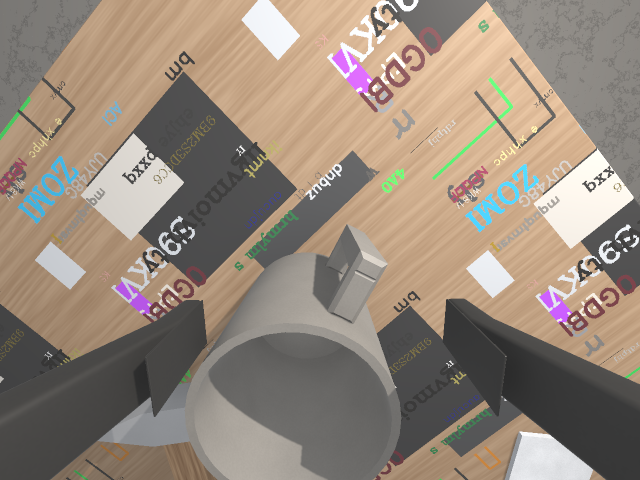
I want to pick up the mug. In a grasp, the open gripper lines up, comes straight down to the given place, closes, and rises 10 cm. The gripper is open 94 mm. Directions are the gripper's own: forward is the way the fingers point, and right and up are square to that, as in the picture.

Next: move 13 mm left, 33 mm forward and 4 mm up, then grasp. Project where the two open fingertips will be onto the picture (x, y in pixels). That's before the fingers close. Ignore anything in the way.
[204, 282] and [392, 281]

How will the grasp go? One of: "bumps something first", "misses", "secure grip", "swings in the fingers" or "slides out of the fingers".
secure grip
